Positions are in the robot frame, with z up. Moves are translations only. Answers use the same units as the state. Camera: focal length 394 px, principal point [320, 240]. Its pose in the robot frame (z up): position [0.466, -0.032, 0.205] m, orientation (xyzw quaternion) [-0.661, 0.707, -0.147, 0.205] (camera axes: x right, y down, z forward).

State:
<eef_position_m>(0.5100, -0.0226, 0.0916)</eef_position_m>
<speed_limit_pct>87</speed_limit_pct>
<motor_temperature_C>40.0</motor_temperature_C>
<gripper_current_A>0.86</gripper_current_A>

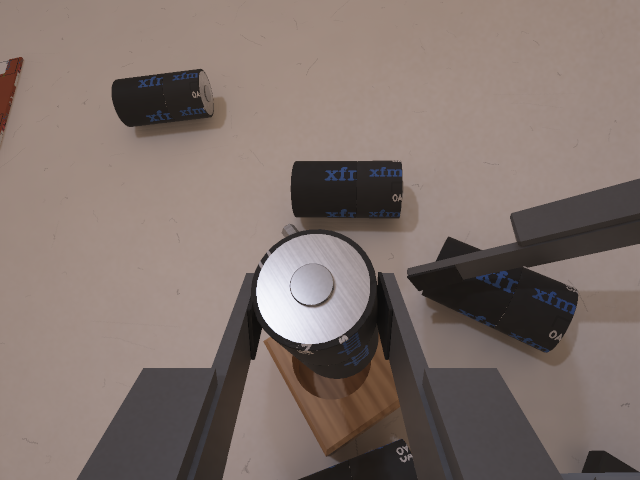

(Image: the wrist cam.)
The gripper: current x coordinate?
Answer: 0.5100
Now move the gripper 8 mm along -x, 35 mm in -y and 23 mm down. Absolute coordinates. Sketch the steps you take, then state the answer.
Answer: Now at (0.5100, -0.0226, 0.0916)
Move by (-0.0080, -0.0350, -0.0230)
x: 0.5100 - 0.0080 = 0.5020
y: -0.0226 - 0.0350 = -0.0576
z: 0.0916 - 0.0230 = 0.0686
Final answer: (0.5020, -0.0576, 0.0686)
